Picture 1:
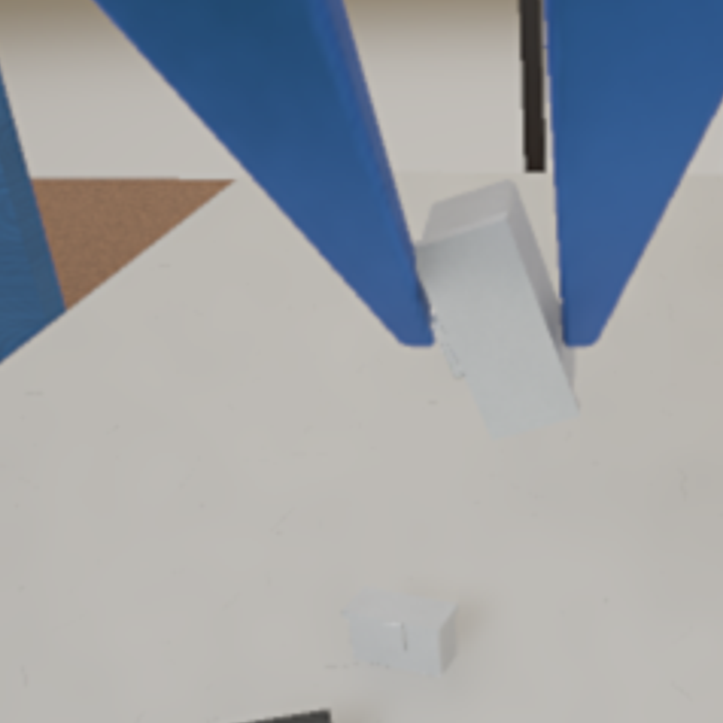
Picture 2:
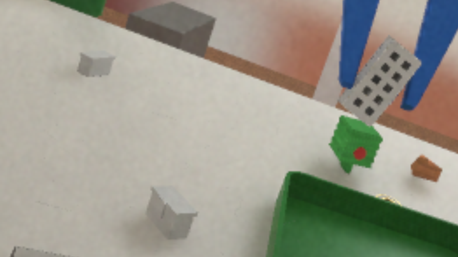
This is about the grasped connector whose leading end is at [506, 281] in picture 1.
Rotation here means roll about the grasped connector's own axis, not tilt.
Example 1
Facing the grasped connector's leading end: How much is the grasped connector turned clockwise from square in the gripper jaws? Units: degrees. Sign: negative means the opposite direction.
18
